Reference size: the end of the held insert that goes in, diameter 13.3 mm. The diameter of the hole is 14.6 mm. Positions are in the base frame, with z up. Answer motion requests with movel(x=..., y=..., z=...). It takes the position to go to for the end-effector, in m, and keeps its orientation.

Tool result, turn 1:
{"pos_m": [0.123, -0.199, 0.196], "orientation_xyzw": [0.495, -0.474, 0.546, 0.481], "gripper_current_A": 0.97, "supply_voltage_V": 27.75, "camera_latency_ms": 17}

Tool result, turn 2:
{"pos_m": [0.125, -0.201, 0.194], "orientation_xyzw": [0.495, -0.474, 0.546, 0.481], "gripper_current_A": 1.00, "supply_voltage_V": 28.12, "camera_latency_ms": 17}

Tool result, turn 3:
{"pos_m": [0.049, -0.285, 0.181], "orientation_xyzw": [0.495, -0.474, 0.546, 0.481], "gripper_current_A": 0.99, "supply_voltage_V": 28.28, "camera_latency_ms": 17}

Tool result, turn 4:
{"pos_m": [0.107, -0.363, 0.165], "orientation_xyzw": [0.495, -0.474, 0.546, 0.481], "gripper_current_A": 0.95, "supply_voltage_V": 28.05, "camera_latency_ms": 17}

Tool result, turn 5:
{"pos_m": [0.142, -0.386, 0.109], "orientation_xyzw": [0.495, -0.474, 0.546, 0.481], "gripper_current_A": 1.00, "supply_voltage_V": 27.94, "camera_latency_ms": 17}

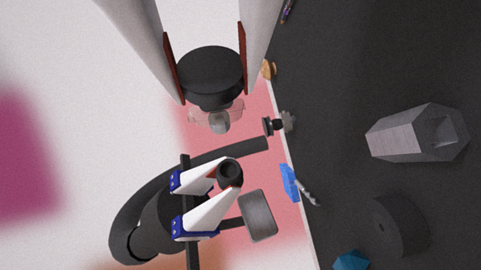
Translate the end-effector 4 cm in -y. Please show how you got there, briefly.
Now at [0.142, -0.386, 0.109]
Move by [0.000, -0.040, 0.000]
x: 0.142 + 0.000 = 0.142
y: -0.386 - 0.040 = -0.426
z: 0.109 + 0.000 = 0.109
=> movel(x=0.142, y=-0.426, z=0.109)

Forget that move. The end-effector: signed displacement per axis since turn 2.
[0.017, -0.185, -0.085]
